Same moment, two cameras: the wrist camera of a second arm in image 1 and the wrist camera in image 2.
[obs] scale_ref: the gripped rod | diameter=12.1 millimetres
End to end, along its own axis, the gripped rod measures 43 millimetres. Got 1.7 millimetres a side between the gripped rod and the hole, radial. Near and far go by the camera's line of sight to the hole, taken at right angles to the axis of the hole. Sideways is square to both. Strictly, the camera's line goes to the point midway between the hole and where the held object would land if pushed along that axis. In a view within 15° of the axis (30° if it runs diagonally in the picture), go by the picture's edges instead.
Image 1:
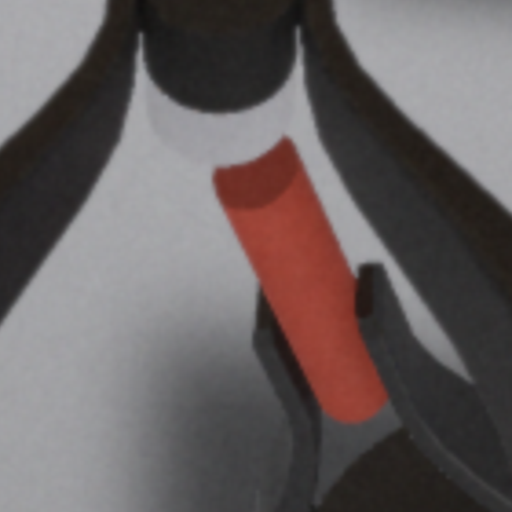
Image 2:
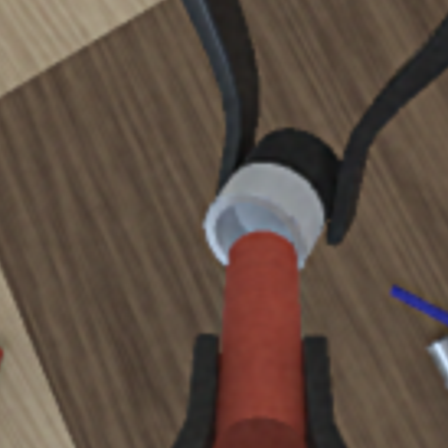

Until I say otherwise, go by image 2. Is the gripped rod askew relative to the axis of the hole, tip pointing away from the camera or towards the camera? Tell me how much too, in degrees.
Away, 14°
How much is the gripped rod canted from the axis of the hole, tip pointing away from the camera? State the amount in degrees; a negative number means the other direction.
14
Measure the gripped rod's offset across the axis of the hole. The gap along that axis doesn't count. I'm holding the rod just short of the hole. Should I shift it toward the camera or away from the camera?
I should shift it away from the camera.
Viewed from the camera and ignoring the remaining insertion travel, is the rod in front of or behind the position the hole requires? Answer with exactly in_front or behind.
in_front
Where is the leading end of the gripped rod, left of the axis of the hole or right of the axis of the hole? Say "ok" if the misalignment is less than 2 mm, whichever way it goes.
Right
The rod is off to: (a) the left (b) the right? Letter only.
b
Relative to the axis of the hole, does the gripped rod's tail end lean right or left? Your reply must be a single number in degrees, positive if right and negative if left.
17
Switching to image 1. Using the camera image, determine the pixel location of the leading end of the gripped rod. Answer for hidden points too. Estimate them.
[255, 168]
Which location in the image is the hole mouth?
[219, 97]
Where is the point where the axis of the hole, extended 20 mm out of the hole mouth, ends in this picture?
[219, 191]
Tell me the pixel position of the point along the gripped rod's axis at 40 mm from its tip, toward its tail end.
[347, 362]
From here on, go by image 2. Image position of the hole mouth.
[254, 239]
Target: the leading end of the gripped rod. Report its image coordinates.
[262, 261]
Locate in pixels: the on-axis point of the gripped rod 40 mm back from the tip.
[260, 436]
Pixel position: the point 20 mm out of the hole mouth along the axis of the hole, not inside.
[208, 310]
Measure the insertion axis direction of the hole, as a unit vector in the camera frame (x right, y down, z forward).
[0.35, -0.39, 0.85]
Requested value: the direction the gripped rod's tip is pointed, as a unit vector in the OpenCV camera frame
[-0.01, -0.35, 0.94]
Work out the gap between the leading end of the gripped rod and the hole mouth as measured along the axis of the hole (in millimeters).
9 mm
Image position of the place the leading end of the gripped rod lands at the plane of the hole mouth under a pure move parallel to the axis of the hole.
[280, 230]
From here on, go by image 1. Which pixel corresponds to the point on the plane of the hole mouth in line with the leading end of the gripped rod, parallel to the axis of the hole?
[256, 124]
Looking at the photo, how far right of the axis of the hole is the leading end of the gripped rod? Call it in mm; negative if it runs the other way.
5
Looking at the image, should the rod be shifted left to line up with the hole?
Yes
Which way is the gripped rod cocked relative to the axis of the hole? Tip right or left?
Left
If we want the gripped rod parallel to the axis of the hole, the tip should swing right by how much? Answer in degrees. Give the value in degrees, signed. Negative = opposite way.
20
